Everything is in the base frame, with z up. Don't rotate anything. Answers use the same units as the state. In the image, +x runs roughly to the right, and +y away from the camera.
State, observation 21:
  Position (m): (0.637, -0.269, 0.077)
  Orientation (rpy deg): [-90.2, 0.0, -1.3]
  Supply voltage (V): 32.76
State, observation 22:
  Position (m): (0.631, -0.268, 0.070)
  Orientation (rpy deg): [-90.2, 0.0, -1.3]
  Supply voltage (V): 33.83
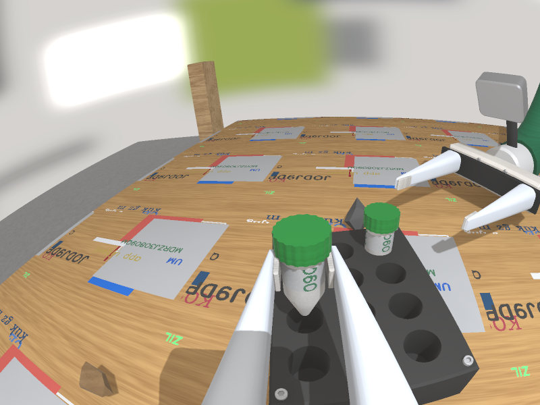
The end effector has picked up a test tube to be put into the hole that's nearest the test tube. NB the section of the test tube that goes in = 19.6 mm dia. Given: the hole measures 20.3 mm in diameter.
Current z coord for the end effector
0.070 m

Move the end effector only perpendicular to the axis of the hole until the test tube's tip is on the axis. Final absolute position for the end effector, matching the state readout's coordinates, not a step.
(0.631, -0.267, 0.070)

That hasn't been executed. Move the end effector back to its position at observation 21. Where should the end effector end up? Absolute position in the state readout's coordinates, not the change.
(0.637, -0.269, 0.077)
